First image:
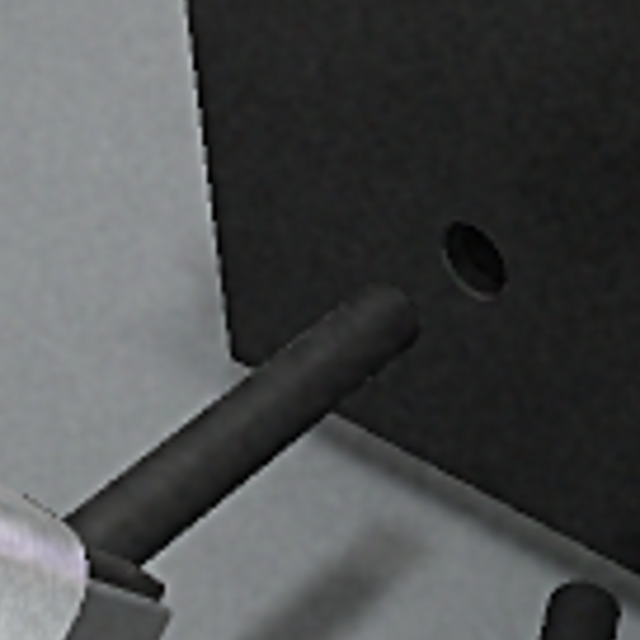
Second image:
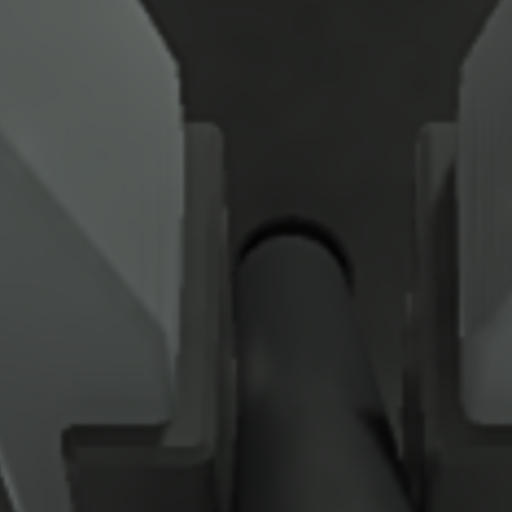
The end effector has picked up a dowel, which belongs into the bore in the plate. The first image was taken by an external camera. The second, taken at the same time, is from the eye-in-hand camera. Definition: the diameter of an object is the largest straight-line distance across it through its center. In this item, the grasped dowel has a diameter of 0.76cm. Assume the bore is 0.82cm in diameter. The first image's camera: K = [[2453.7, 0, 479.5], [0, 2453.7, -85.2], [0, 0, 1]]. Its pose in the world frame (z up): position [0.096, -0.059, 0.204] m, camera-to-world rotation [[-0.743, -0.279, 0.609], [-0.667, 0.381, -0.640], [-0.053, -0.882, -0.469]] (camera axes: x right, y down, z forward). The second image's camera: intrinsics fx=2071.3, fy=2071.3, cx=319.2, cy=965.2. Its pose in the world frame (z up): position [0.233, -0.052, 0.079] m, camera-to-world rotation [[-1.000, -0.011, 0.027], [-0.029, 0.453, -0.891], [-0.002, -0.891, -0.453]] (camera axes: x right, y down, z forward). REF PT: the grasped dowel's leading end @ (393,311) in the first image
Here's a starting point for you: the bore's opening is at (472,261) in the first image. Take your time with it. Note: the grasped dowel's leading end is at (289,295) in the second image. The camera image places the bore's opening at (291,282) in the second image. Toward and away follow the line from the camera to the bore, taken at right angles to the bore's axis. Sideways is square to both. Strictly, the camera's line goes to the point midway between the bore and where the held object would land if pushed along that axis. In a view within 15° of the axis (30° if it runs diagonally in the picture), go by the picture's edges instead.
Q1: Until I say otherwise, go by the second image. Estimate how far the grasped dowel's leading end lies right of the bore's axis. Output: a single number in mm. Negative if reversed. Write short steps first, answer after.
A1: Tip at (289,295), bore at (291,282)
Gap along the axis ≈ 12.1 mm
Pushed straight in, it lands at (291,267)
Its miss has a component of 0.1 px right
Scale that way ≈ 13.96 px/mm
Offset = 0.1 / 13.96 = 0.0 mm
So: 0.0
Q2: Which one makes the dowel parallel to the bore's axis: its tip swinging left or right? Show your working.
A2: Tip at (289,295)
50 mm back along its center line: (318,478)
If it were straight, that would be at (275,479)
The difference has a component of 43.1 px right
At about 22.32 px/mm, that's 43.1 / 22.32 = 1.9 mm
Its tail end leans asin(1.9 / 50) = 2° that way, so its tip points left
So: Right
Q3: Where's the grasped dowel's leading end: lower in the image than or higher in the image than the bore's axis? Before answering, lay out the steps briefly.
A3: Tip at (289,295), bore at (291,282)
Gap along the axis ≈ 12.1 mm
Pushed straight in, it lands at (291,267)
Its miss has a component of 15.1 px up in the image
Scale that way ≈ 14.56 px/mm
Offset = 15.1 / 14.56 = 1.0 mm
So: Higher
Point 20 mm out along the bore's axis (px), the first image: (339,360)
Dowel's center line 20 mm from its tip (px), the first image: (256,420)
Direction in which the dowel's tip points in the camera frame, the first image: [0.62, -0.40, 0.68]
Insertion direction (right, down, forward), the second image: [0.00, -0.45, 0.89]
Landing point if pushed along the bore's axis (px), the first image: (472,253)
